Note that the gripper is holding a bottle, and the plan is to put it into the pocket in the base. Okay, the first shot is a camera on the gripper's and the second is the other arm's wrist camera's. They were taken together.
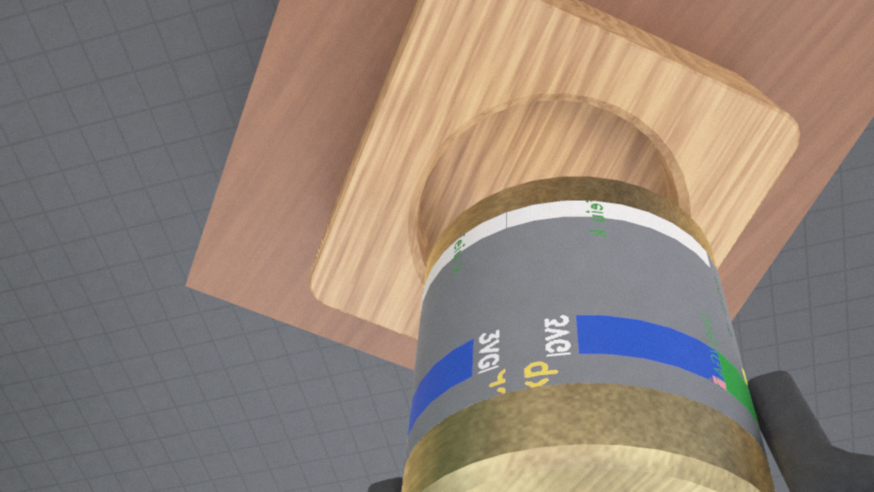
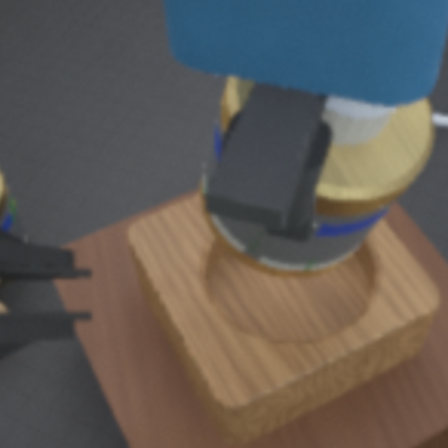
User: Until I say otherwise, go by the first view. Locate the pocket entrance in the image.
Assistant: (548, 231)

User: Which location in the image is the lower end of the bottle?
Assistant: (566, 281)

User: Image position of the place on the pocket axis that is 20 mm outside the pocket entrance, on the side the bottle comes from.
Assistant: (557, 272)

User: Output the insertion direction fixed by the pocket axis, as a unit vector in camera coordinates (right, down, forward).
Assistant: [0.02, -0.44, 0.90]

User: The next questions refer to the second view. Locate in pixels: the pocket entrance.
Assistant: (291, 263)

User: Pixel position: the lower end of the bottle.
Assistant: (284, 200)

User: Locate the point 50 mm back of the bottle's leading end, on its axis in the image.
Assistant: (329, 112)

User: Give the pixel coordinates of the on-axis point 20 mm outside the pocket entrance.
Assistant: (293, 228)

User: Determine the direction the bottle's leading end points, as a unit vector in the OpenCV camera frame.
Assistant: [-0.18, 0.30, 0.94]

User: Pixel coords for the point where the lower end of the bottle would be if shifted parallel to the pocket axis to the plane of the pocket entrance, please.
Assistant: (282, 257)

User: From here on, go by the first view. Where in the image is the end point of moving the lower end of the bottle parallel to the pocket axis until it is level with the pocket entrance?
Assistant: (549, 216)

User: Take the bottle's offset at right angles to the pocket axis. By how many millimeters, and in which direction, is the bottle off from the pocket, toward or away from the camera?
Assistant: 4 mm toward the camera

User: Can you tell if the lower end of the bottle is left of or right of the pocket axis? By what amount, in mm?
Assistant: right, 1 mm

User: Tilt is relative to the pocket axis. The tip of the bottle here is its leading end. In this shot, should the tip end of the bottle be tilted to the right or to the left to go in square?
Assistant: It should be tilted to the left.

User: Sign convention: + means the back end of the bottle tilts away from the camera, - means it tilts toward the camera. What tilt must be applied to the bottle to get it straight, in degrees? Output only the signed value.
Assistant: -16

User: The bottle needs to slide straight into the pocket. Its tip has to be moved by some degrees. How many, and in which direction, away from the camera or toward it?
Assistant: 16 degrees, away from the camera.

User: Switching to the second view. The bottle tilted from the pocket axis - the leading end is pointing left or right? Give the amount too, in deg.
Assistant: left, 13°

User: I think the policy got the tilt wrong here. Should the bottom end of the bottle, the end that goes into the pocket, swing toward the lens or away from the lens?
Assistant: toward

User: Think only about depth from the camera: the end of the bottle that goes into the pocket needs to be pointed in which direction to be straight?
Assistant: Toward the camera
